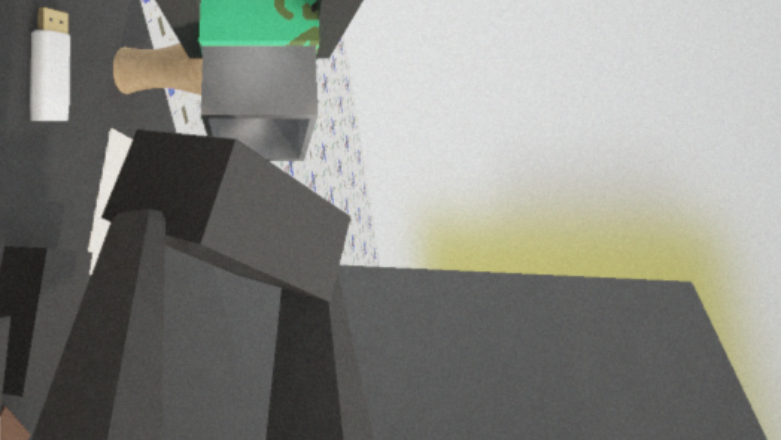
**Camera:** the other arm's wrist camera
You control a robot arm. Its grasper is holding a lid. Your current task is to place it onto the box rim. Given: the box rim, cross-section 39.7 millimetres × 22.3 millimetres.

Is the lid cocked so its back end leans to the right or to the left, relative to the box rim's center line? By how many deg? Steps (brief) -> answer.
Leading end at (249, 174)
10 mm back along its center line: (234, 220)
If it were straight, that would be at (249, 223)
The difference has a component of 14.6 px to the left
At about 4.88 px/mm, that's 14.6 / 4.88 = 3.0 mm
Its back end leans asin(3.0 / 10) = 17° that way, so its leading end points to the right
Answer: 17 deg left

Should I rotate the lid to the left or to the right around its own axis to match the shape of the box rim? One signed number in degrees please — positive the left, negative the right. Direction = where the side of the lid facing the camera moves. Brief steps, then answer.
Across its leading end, its midline runs from (204, 167) to (300, 181)
Matched to the box rim, that would run from (190, 155) to (310, 193)
So it's rolled about 36° to the left
Answer: -36
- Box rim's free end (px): (259, 141)
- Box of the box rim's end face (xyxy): [200, 114, 318, 161]
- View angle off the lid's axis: 78 deg
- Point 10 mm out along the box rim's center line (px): (259, 187)
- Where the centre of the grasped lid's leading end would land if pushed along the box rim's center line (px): (249, 139)
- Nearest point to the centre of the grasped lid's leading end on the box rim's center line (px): (259, 175)
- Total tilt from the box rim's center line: 17 deg
